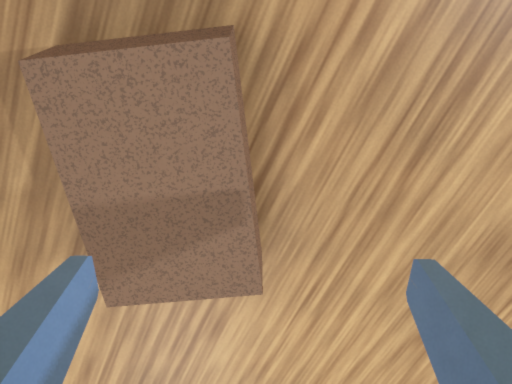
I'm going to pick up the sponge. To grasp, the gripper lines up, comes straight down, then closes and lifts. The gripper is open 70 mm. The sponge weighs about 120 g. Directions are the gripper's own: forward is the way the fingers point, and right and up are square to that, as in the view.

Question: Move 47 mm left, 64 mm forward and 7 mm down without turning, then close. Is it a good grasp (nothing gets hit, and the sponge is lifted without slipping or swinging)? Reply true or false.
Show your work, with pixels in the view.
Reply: Open fingertips: (26, 173) and (220, 175)
Their height above the table: 11 mm
Way in: a finger hits the sponge at (216, 182).
Answer: false
